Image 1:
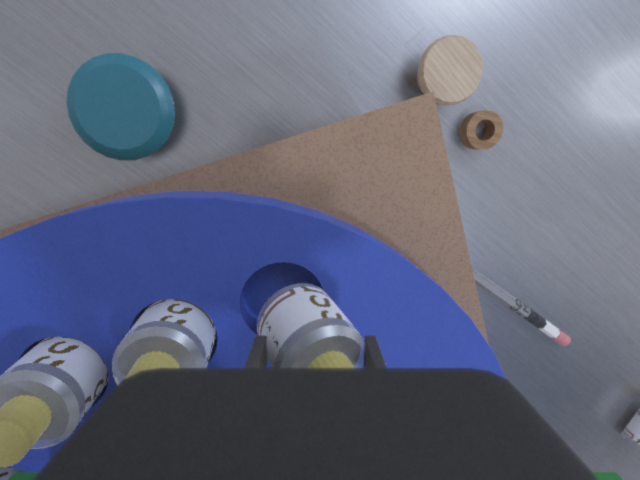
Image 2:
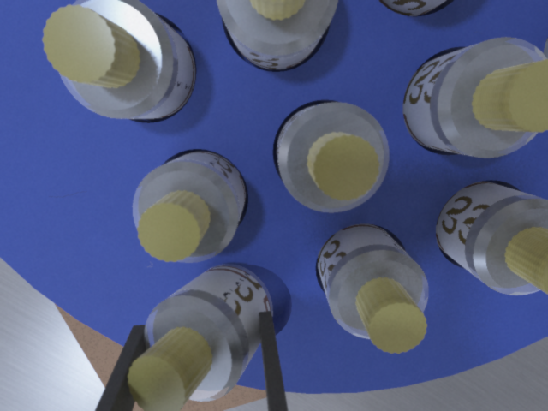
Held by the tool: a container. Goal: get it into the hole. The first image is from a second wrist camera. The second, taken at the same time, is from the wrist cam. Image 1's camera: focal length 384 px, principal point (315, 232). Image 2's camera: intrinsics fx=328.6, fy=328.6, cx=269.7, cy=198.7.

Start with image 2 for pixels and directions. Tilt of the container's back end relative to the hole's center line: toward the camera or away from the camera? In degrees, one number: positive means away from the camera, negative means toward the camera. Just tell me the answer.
-4
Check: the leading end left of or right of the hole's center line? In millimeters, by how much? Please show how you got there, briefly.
Leading end at (234, 302), hole at (247, 305)
Gap along the axis ≈ 3.6 mm
Pushed straight in, it lands at (235, 296)
Its miss has a component of 13.2 px left
Scale that way ≈ 3.01 px/mm
Offset = 13.2 / 3.01 = 4.4 mm
So: Left, 4.4 mm
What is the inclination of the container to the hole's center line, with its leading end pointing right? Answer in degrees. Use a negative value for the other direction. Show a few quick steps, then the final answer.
Leading end at (234, 302)
30 mm back along its center line: (184, 355)
If it were straight, that would be at (219, 373)
The difference has a component of 38.0 px left
At about 4.3 px/mm, that's 38.0 / 4.3 = 8.8 mm
Its back end leans asin(8.8 / 30) = 17° that way, so its leading end points right
So: 17
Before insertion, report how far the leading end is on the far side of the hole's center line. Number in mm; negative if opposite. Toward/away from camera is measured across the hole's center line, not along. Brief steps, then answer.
Image 2: leading end at (234, 302), hole at (247, 305)
Image 1: leading end at (294, 316), hole at (282, 302)
Let g be the gap along the axis, d the offset away from image 2's camera, and s the offset to the right in image 2
s ≈ -4.4 mm
In image 2 it looks -0.3 mm out along the axis: 0.53 g + 0.84 d + 0.03 s = -0.3
In image 1 it looks 4.7 mm out along the axis: 0.39 g - 0.89 d - 0.23 s = 4.7
Solving: g = 3.7 mm, d = -2.5 mm
So: -2.5
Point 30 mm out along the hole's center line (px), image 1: (285, 346)
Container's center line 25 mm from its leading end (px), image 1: (321, 362)
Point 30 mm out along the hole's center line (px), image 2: (238, 373)
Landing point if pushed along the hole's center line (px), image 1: (293, 311)
